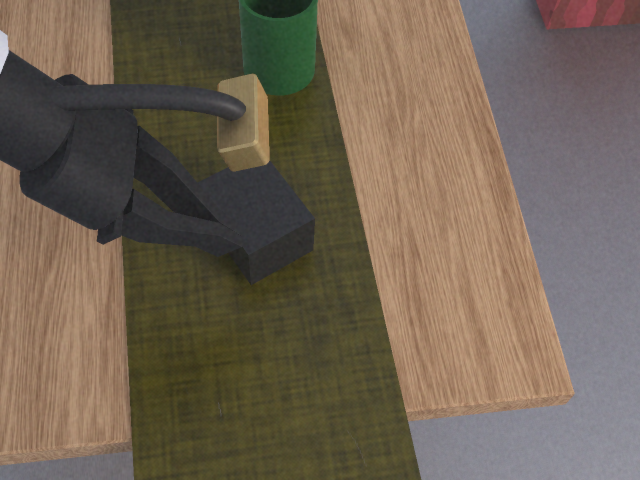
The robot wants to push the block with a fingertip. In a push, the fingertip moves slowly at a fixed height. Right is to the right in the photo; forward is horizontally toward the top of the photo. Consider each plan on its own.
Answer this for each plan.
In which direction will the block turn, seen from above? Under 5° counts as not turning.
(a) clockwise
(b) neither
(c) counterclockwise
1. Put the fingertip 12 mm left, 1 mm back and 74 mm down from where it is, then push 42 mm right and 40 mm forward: c
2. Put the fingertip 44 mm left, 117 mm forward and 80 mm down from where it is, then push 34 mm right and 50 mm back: c
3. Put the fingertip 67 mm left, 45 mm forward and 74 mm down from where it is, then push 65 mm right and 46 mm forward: a
